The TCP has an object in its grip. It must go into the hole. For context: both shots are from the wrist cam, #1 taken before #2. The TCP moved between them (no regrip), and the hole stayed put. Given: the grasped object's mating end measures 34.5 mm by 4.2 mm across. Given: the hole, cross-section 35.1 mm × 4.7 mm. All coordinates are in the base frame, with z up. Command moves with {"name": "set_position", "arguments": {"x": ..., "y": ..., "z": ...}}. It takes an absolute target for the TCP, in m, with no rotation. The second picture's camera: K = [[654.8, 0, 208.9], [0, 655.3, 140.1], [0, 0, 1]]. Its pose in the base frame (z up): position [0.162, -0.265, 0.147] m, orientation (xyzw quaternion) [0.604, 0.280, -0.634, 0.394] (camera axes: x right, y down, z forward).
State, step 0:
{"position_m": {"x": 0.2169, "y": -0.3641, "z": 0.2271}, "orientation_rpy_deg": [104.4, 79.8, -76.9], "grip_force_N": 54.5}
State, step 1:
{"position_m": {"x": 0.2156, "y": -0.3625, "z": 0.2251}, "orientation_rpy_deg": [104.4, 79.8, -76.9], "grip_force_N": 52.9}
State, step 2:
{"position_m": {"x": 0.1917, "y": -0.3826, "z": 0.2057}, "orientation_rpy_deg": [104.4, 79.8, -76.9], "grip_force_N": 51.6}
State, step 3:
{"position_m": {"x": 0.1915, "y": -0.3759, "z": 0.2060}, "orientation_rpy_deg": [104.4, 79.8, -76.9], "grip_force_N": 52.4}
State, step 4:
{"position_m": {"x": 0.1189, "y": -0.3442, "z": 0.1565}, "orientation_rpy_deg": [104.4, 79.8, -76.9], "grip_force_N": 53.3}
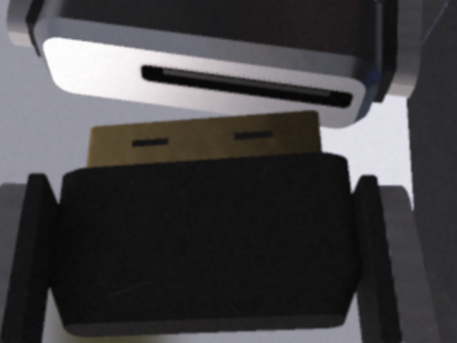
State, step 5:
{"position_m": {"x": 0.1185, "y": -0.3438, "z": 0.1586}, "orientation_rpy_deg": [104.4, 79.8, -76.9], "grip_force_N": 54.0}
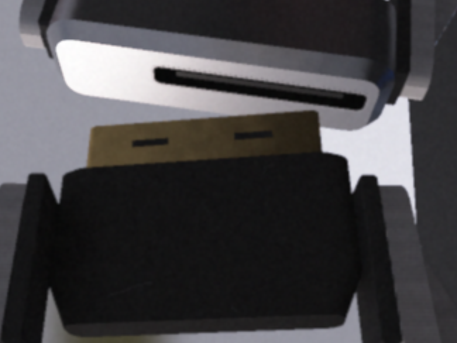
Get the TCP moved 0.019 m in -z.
{"name": "set_position", "arguments": {"x": 0.1185, "y": -0.3438, "z": 0.1396}}
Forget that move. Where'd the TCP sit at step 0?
{"x": 0.2169, "y": -0.3641, "z": 0.2271}
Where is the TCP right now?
{"x": 0.1185, "y": -0.3438, "z": 0.1586}
